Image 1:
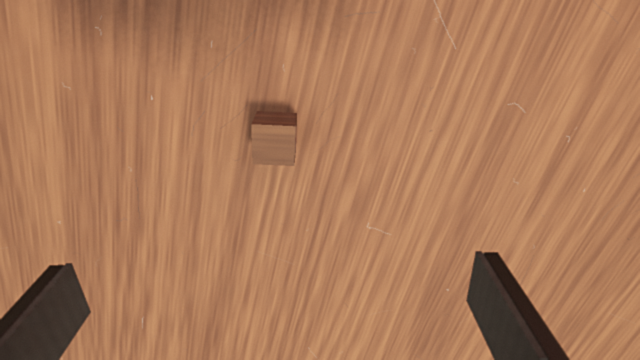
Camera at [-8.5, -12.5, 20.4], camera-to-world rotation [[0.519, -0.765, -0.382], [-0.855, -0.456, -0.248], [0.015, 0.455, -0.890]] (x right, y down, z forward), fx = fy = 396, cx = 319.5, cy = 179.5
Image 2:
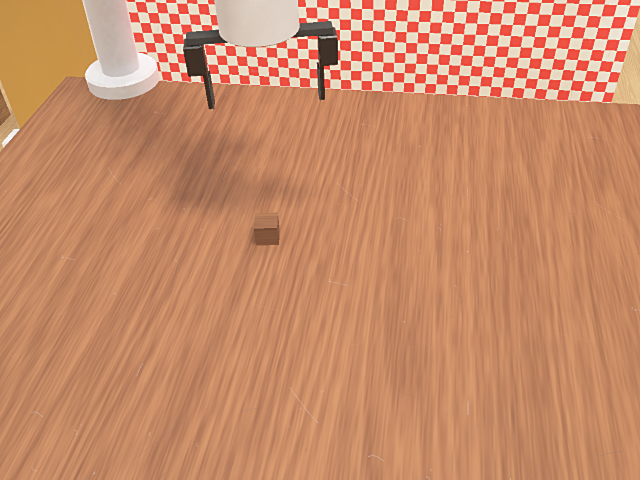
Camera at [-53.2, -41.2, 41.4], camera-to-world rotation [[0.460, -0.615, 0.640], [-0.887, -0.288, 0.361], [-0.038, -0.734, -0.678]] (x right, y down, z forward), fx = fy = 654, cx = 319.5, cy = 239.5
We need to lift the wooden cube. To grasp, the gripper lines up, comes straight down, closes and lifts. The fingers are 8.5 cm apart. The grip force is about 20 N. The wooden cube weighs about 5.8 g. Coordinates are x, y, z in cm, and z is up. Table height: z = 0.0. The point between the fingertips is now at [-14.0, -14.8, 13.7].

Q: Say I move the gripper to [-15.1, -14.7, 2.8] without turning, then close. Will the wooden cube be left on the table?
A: Yes

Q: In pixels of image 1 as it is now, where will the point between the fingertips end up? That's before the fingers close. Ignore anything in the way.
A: [282, 138]

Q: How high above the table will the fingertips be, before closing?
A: 2.8 cm
